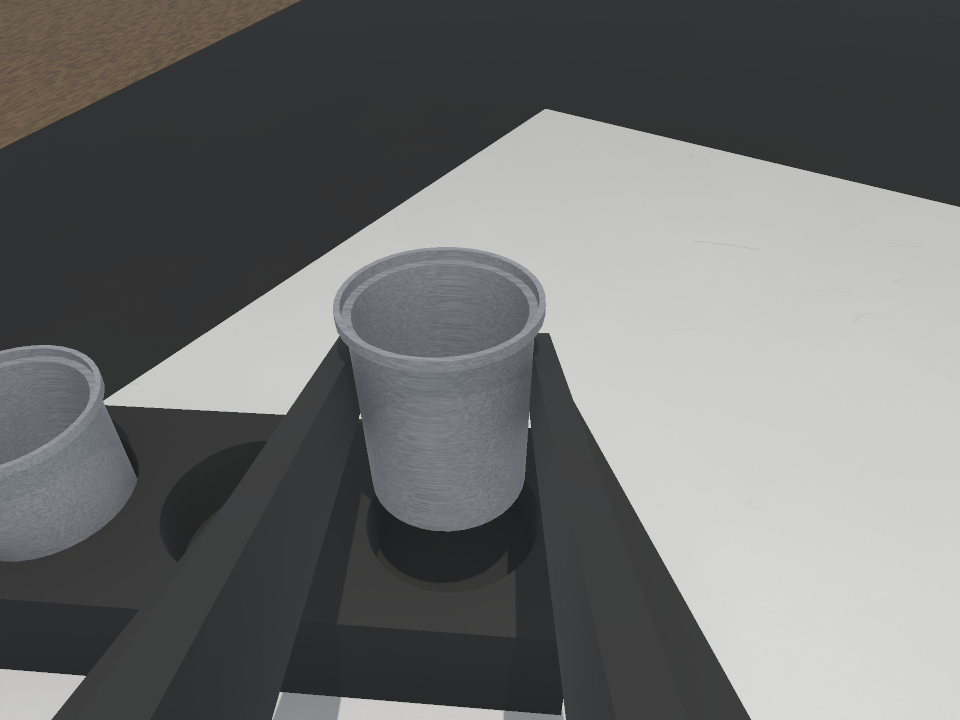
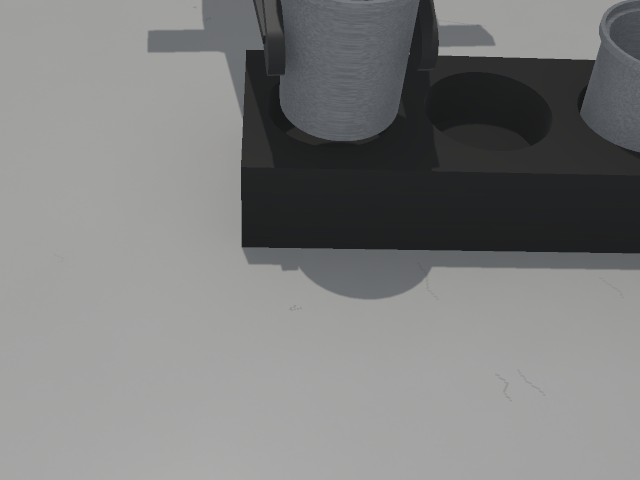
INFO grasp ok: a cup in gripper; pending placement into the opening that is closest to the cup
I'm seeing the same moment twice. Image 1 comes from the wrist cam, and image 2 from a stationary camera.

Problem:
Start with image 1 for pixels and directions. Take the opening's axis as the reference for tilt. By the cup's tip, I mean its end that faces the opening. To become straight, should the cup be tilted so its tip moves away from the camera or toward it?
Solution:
It should be tilted so its tip moves away from the camera.
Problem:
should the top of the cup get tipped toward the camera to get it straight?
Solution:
yes
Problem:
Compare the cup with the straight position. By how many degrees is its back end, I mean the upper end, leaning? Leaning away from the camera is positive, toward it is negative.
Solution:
+3°
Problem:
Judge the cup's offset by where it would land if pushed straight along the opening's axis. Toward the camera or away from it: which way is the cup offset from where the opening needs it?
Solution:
Away
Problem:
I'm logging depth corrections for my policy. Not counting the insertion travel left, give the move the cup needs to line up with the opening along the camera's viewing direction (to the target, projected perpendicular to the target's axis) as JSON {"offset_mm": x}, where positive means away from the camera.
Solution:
{"offset_mm": -6}
